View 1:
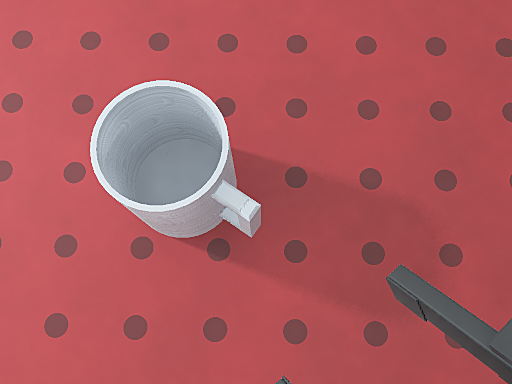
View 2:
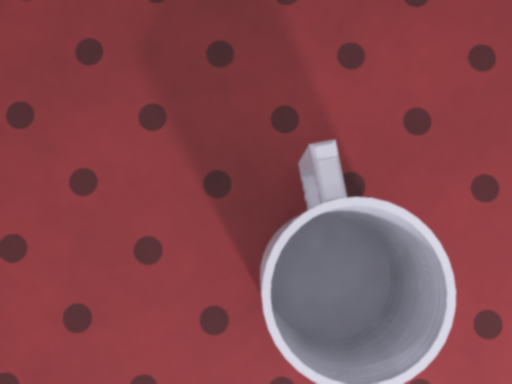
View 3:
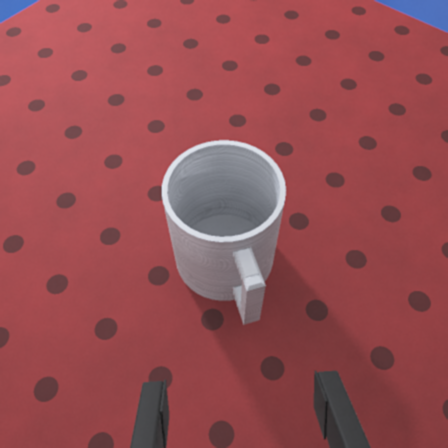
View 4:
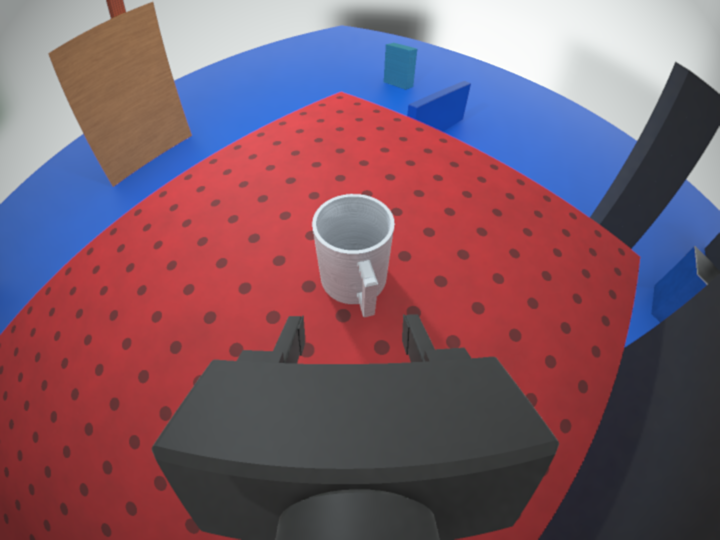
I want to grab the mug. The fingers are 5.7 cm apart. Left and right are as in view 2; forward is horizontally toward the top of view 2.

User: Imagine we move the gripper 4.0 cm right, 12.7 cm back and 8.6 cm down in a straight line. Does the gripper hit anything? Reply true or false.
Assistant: true
